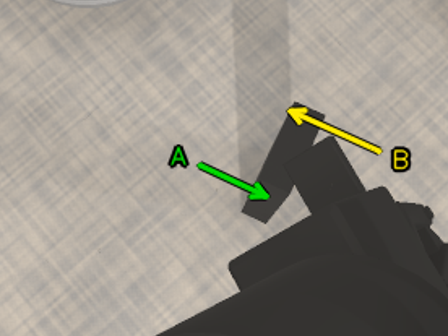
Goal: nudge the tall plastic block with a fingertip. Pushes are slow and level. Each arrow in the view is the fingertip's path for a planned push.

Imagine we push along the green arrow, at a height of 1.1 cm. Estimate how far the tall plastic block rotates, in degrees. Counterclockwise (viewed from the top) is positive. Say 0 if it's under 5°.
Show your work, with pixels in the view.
The push goes from (200, 165) to (265, 196).
In the view, it goes mostly right.
The center of mass is at (278, 169). Projected to the push's height, it's at (270, 183).
The push's line passes below the center of mass.
Pushing right, below the center of mass, turns it counterclockwise.
Answer: 53
